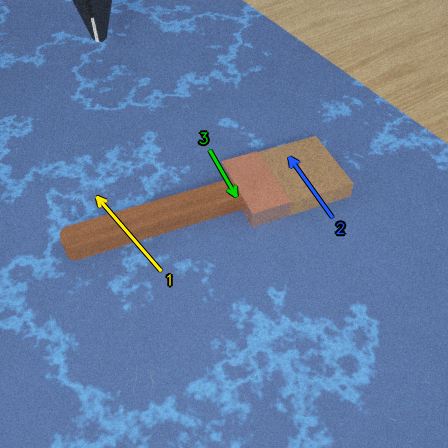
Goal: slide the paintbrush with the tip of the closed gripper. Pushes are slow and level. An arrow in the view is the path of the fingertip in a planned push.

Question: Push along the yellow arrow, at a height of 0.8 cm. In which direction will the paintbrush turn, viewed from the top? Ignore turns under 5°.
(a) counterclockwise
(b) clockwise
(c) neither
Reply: b

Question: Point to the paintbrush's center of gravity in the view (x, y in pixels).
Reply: [236, 193]
